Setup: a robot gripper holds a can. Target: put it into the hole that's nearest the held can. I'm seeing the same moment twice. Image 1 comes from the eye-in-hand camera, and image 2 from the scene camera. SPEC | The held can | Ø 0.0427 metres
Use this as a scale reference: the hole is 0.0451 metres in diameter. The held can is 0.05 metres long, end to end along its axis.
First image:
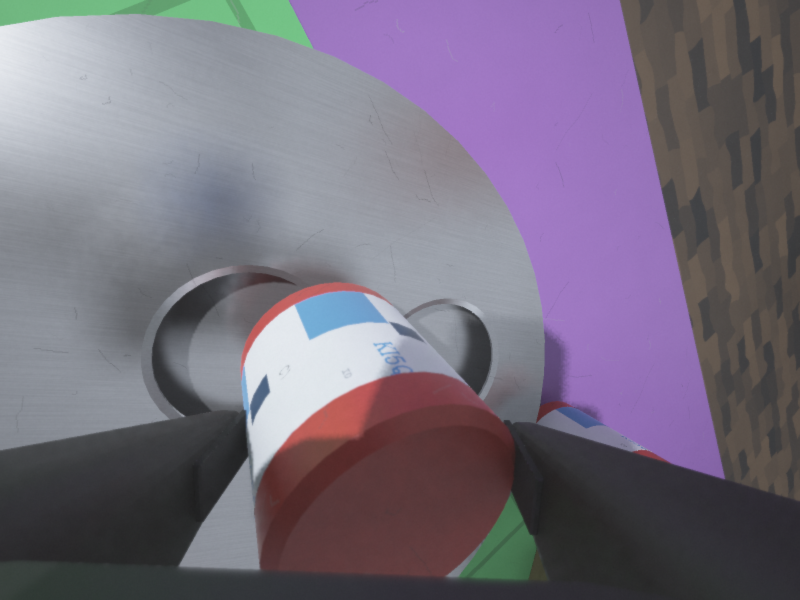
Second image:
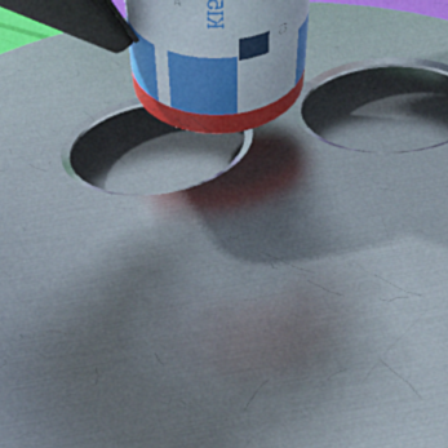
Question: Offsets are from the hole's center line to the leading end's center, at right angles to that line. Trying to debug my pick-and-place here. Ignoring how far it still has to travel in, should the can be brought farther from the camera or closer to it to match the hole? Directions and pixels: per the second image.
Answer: Closer

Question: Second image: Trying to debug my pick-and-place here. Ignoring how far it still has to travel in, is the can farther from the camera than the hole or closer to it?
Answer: Farther

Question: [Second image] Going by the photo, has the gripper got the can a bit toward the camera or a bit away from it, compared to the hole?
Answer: A bit away from the camera, 6 mm.

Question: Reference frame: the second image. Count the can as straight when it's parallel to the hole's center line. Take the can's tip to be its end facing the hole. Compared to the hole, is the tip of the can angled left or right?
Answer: Left.

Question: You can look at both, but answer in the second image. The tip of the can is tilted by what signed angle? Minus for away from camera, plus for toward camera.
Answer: -11°

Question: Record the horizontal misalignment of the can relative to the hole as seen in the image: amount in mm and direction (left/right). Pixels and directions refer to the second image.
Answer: 18 mm right

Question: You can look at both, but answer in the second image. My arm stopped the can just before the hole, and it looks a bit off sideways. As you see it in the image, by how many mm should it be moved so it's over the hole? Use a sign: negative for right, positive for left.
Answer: +18 mm
